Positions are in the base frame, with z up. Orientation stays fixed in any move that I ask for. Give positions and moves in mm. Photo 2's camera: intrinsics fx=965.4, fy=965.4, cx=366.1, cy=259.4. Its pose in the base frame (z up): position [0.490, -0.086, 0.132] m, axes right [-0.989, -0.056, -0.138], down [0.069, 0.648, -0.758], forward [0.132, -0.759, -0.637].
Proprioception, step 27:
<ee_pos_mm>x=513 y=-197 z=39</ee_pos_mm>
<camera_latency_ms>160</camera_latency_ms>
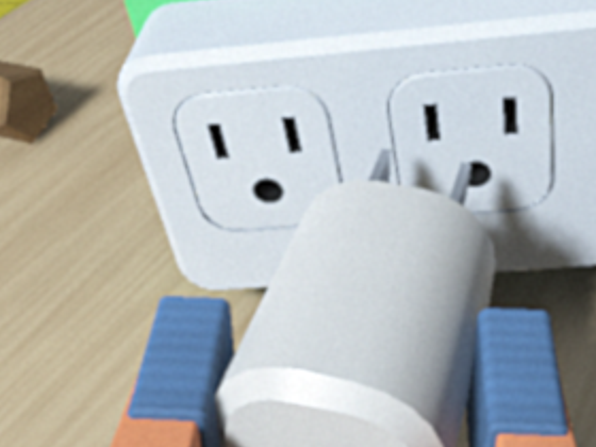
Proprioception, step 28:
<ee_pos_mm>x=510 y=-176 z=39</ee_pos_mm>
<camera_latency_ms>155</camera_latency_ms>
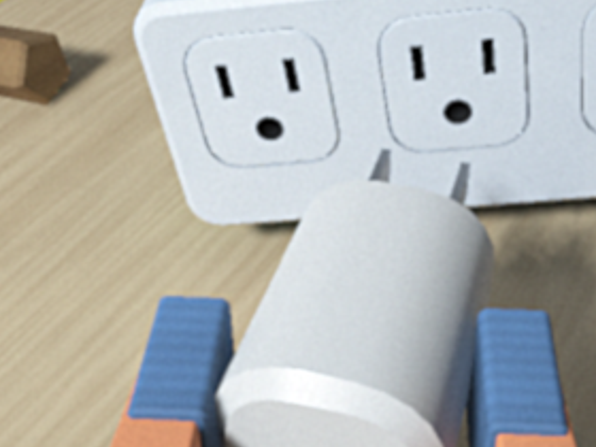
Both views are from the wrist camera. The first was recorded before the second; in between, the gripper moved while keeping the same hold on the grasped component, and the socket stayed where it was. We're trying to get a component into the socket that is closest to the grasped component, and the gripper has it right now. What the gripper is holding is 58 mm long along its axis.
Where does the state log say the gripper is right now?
x=510 y=-176 z=39
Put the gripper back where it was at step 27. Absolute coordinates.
x=513 y=-197 z=39
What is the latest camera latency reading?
155 ms
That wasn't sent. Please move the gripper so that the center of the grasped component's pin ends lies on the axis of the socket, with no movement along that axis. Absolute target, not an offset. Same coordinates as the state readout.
x=504 y=-176 z=42
